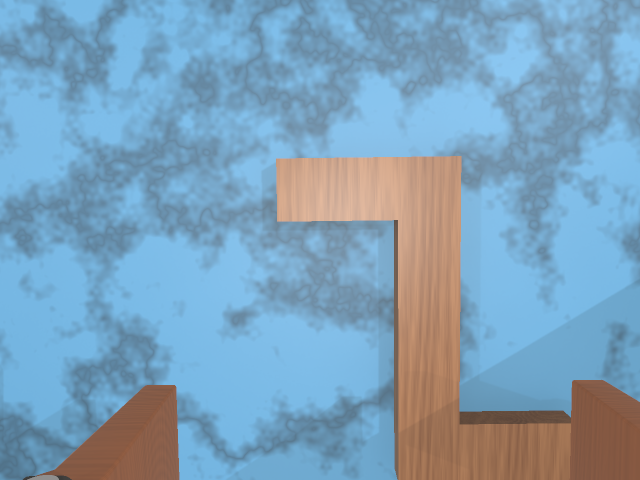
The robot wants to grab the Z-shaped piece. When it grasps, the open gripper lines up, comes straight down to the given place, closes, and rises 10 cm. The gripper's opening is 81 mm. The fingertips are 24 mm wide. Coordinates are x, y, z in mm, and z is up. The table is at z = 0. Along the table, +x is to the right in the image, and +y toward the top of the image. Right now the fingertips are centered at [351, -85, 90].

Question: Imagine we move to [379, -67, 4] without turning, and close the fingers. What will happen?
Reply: It's held firmly, and lifts cleanly.

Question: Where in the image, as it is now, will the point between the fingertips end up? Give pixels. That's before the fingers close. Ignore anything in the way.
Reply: [432, 287]

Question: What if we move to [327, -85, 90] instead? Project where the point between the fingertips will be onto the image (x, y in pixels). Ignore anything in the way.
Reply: [260, 438]

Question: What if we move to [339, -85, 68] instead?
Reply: [316, 403]
